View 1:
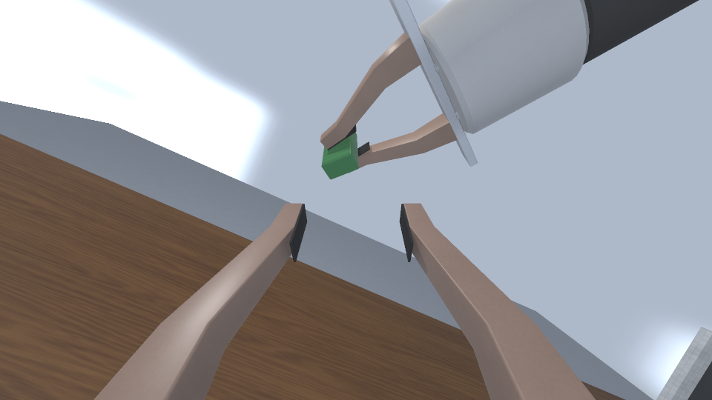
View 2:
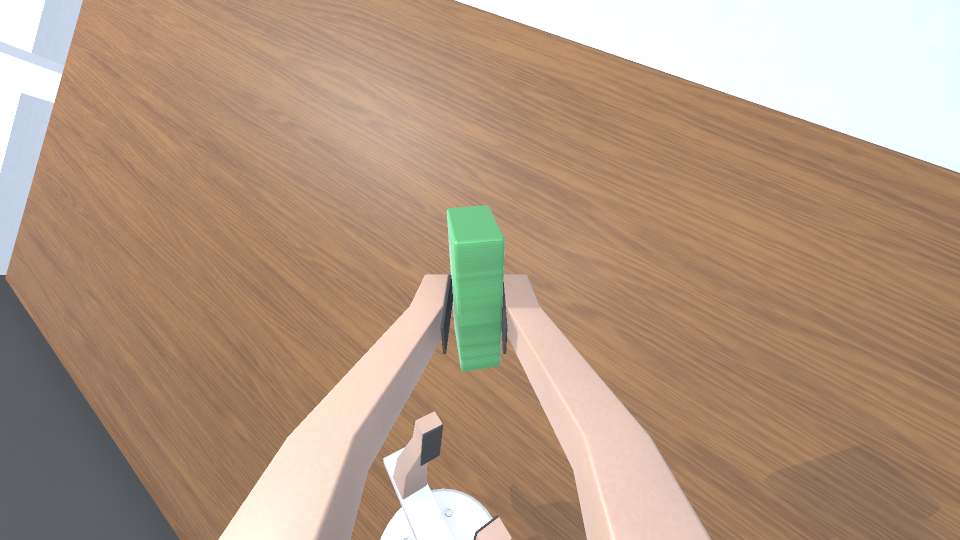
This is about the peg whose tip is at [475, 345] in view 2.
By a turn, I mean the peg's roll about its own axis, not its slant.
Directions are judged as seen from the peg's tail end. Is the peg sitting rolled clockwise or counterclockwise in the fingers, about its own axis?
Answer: counterclockwise
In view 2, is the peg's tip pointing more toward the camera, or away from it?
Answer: away
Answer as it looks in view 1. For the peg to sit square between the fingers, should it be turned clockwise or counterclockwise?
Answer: counterclockwise
